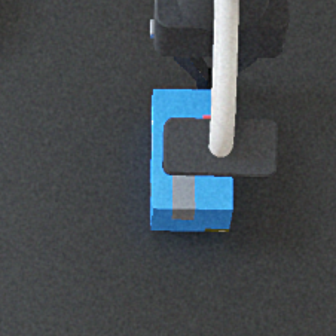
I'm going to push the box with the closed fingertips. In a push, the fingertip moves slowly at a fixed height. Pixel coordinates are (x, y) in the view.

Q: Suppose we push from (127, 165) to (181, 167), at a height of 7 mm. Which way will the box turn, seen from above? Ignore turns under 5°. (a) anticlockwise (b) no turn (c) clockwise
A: b
